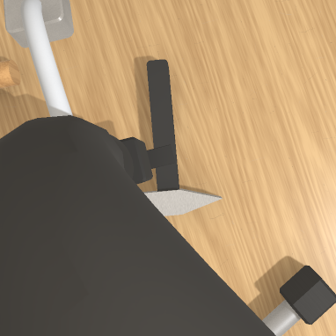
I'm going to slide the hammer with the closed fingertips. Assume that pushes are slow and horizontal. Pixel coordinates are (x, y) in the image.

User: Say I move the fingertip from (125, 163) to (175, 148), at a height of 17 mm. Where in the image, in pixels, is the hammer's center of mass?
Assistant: (166, 195)

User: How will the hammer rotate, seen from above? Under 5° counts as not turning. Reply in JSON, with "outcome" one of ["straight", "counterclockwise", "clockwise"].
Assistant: {"outcome": "clockwise"}
